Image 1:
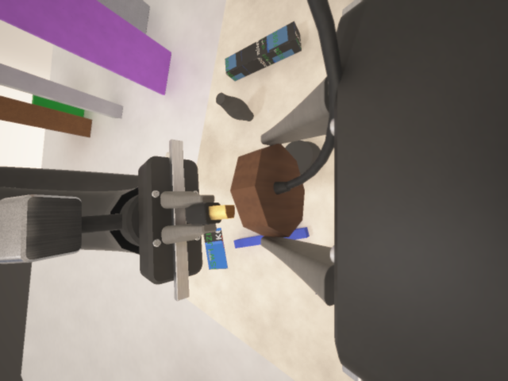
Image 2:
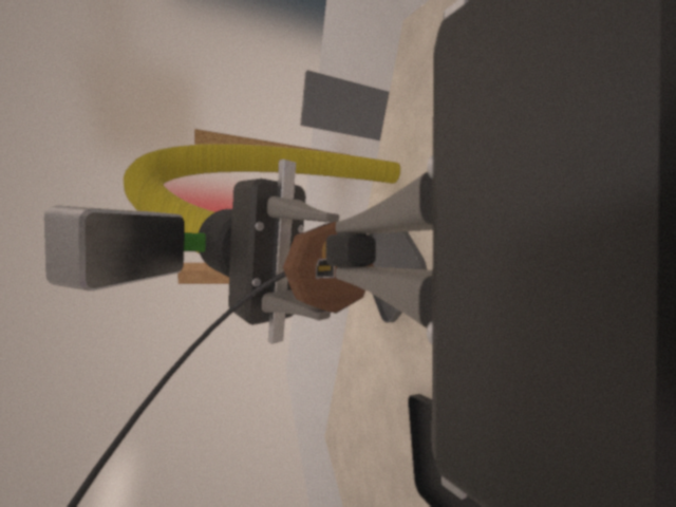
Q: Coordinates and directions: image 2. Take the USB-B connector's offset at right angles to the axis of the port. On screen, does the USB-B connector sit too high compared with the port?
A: Yes
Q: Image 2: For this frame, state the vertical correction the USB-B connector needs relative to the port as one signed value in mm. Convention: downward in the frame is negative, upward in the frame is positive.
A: -9 mm
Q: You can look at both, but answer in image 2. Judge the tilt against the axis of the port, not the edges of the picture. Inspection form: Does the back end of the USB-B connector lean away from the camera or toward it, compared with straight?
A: The back end leans 5° toward the camera.
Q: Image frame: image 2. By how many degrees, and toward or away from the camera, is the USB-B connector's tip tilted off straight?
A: 5 degrees, away from the camera.
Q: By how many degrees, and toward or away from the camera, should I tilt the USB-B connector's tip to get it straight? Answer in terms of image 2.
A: 5 degrees, toward the camera.
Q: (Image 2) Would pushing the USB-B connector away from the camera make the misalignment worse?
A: No
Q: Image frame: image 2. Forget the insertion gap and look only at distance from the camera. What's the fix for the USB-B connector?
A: Move it away from the camera.
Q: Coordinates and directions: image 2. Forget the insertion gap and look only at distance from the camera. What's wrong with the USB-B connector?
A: Too close to the camera.
